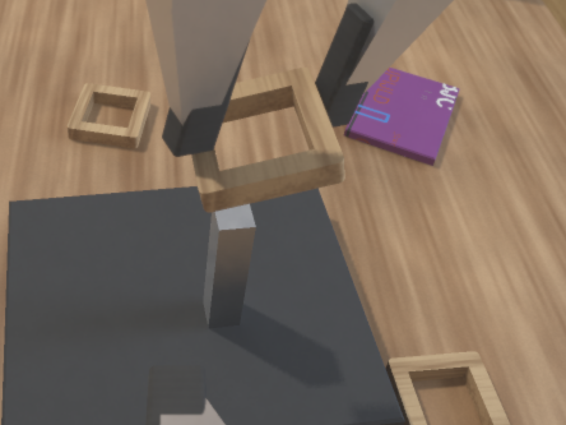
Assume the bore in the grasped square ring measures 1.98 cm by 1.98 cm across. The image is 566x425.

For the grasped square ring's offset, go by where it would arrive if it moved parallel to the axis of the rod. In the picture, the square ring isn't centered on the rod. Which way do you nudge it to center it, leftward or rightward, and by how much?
Leftward, 4.0 mm
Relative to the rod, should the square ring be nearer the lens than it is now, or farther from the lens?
Farther
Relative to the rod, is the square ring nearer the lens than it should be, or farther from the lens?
Nearer
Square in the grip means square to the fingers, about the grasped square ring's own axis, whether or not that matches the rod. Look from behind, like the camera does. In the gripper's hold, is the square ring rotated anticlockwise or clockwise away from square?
It's rotated clockwise by 20 degrees.
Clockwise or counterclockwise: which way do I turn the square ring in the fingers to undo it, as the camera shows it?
counterclockwise
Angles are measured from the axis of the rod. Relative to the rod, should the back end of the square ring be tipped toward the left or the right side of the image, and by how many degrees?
Toward the right side, 12 degrees
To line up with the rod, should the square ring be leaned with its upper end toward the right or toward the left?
Its upper end should be leaned toward the right.
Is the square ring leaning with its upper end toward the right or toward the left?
Its upper end is leaning toward the left.
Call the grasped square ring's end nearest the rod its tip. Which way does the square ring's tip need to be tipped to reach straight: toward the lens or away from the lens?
Toward the lens, by 5°.
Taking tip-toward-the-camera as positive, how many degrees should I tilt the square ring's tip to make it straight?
5 degrees
